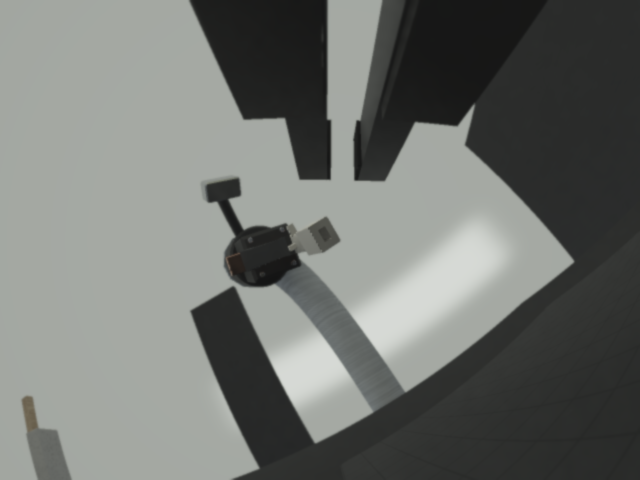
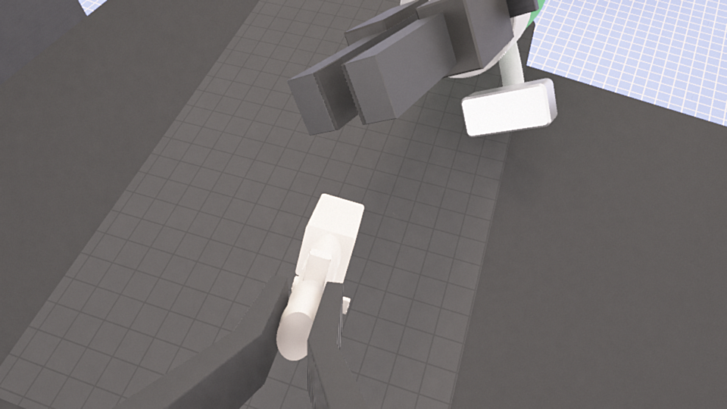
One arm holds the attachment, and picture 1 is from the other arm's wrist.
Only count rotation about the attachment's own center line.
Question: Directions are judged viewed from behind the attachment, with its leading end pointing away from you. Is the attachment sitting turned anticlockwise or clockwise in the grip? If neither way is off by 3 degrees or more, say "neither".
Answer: Clockwise
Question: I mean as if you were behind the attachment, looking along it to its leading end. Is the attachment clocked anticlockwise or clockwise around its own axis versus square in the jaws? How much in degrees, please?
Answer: Clockwise, 12 degrees
